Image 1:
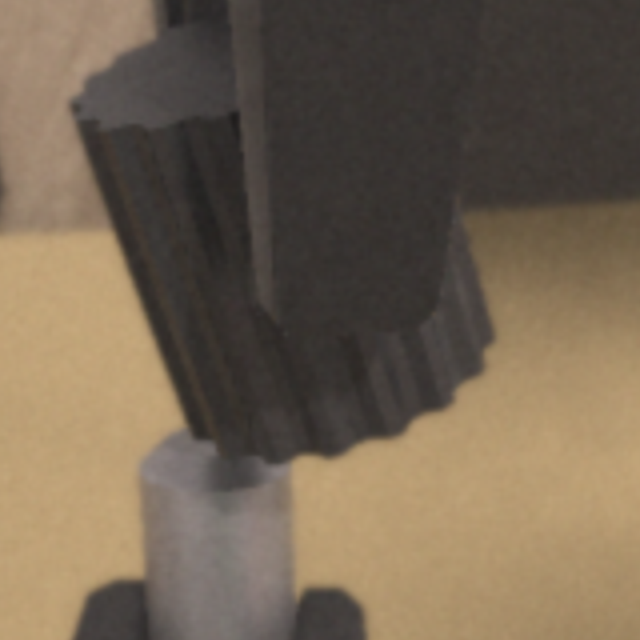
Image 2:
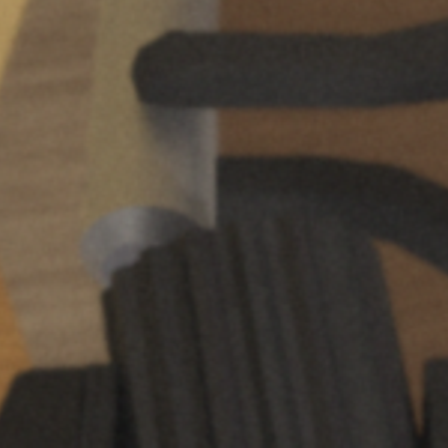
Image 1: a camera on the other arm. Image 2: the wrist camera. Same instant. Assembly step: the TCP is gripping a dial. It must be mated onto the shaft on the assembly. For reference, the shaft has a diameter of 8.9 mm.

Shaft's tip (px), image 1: (213, 439)
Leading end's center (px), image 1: (337, 369)
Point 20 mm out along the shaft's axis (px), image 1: (203, 91)
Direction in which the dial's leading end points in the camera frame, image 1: [0.24, 0.92, 0.31]
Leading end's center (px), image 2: (240, 276)
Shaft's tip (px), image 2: (146, 271)
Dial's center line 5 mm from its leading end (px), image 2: (254, 356)
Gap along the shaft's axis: 6 mm
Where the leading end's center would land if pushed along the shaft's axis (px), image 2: (240, 207)
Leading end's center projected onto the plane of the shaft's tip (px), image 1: (339, 466)
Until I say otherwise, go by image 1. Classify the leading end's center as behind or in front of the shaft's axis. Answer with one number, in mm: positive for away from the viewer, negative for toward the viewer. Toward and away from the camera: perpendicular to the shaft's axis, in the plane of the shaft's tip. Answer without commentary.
-5
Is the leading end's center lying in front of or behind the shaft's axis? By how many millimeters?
In front, 5 mm
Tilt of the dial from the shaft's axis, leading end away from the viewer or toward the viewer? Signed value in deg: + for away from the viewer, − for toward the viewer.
+13
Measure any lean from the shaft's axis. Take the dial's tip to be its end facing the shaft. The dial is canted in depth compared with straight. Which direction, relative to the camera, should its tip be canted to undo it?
Toward the camera
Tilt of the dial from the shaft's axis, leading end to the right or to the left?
Right
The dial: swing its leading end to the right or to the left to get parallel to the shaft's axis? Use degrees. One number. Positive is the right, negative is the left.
-16
